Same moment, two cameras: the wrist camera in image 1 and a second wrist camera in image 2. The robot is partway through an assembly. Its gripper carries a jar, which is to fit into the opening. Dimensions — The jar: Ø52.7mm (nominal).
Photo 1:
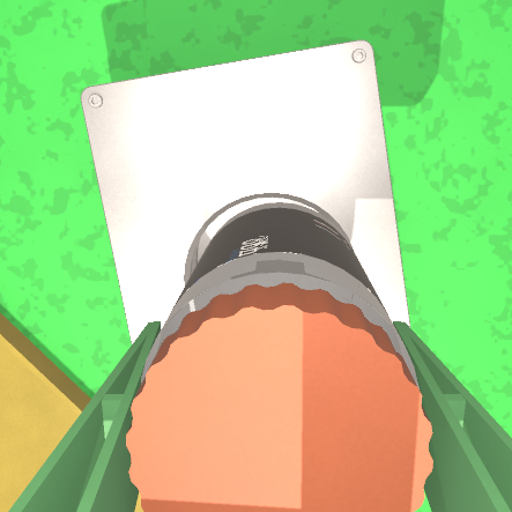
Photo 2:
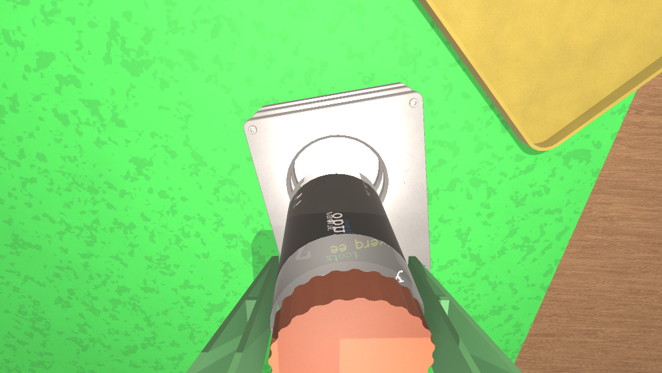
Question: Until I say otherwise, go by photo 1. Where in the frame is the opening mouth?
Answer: (271, 279)
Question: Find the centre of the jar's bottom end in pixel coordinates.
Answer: (278, 278)
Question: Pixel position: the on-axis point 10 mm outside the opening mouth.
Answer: (271, 287)
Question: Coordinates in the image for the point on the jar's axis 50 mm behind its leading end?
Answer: (278, 336)
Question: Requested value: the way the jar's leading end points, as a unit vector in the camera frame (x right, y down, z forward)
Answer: [0.04, -0.14, 0.99]
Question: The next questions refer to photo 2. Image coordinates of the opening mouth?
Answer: (337, 184)
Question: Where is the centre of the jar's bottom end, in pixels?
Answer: (334, 207)
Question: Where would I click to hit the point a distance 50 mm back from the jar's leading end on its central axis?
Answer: (340, 260)
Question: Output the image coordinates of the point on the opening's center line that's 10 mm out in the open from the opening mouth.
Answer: (337, 191)
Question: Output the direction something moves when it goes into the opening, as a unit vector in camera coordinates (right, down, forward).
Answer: [0.00, -0.41, 0.91]
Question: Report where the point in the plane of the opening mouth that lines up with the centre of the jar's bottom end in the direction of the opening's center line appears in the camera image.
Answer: (334, 192)
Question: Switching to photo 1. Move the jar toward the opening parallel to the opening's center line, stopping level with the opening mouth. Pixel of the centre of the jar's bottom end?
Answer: (276, 264)
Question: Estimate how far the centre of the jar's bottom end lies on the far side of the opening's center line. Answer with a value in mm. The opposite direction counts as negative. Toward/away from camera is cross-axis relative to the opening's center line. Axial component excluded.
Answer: -5.4
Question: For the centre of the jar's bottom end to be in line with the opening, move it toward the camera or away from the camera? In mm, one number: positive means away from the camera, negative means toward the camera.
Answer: 5.4
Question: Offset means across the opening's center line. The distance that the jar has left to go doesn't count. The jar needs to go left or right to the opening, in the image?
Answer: Left
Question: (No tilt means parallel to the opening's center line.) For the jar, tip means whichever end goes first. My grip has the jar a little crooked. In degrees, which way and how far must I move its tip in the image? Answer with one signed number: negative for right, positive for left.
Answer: 3°
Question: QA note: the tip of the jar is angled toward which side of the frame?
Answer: Right
